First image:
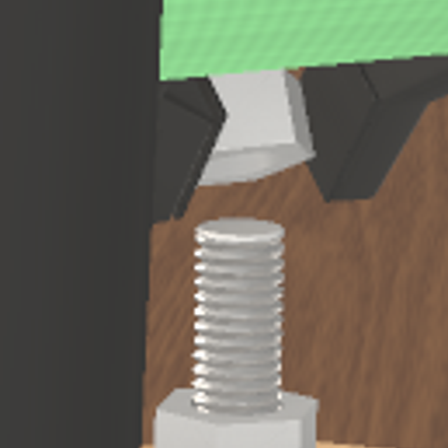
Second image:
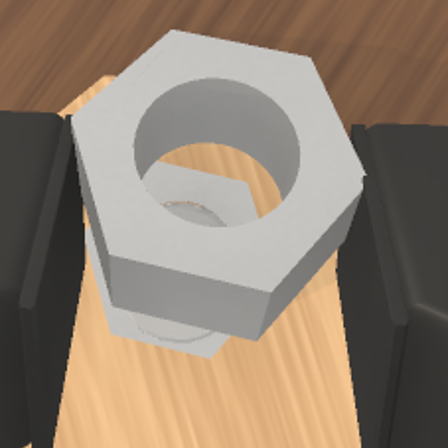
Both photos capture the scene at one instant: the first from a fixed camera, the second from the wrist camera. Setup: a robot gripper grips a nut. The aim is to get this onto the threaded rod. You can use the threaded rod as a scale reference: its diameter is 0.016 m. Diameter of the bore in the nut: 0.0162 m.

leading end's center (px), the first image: (235, 165)
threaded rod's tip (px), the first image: (240, 227)
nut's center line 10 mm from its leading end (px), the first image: (226, 110)
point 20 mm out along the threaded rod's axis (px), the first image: (242, 112)
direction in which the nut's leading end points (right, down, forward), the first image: [0.18, 0.94, -0.29]
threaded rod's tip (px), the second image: (179, 273)
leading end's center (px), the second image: (208, 209)
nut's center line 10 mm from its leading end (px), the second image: (214, 166)
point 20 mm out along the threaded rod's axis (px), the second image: (179, 289)
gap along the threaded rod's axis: 9.2 mm
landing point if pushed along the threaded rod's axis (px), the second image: (206, 208)
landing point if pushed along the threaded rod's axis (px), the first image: (234, 217)

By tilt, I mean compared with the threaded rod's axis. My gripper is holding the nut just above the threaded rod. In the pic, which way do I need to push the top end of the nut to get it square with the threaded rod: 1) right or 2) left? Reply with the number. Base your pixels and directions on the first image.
1

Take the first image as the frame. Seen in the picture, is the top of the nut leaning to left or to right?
left

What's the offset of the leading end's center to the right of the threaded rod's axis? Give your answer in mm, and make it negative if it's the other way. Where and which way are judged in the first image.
-1.0

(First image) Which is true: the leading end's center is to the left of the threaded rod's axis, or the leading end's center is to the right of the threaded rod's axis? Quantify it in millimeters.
left, 1.0 mm

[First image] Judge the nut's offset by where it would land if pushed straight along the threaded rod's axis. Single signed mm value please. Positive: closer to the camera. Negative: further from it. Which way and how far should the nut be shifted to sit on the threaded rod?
8.0

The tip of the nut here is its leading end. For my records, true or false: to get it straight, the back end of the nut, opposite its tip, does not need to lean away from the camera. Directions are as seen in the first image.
True

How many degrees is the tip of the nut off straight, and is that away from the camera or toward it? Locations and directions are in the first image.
23°, toward the camera

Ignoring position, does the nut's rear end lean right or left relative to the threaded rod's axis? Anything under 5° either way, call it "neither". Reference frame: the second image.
neither

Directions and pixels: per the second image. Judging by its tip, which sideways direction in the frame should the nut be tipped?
Right
